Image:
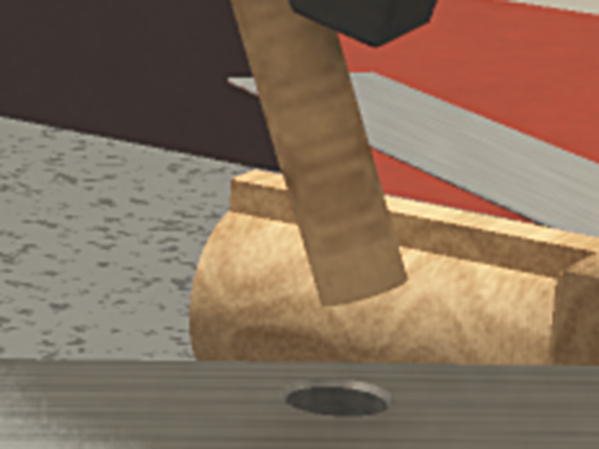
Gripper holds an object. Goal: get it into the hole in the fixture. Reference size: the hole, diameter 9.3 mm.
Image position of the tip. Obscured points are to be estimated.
(364, 291)
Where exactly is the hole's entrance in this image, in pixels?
(337, 397)
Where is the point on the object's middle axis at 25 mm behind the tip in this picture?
(285, 20)
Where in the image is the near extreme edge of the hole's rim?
(335, 414)
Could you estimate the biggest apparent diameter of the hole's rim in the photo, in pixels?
103 px
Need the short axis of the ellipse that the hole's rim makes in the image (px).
33 px
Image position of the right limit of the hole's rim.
(388, 400)
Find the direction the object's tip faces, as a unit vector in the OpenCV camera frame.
[0.28, 0.93, 0.25]
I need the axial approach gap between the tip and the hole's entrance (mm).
8.6 mm
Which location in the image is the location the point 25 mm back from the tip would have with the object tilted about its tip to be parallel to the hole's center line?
(384, 13)
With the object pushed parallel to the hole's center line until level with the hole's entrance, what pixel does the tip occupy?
(358, 381)
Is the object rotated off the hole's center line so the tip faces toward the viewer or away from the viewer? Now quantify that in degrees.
toward, 6°
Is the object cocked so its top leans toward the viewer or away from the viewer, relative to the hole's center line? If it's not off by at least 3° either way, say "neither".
away
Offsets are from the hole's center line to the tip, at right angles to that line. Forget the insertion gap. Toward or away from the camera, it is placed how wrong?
Too far away from the camera
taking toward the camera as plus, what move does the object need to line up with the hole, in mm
+4.7 mm
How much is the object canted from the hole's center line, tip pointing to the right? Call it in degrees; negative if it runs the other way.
20
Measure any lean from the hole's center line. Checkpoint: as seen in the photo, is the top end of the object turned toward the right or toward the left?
left
